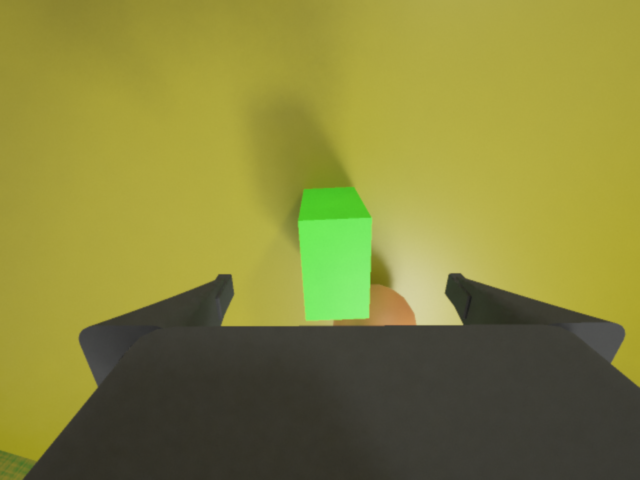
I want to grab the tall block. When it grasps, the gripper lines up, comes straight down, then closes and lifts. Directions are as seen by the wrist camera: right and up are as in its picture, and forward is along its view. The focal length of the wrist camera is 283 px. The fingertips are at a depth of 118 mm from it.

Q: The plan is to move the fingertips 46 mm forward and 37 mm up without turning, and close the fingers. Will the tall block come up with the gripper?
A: Yes

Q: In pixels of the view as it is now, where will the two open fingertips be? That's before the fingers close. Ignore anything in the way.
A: (257, 208) and (410, 208)
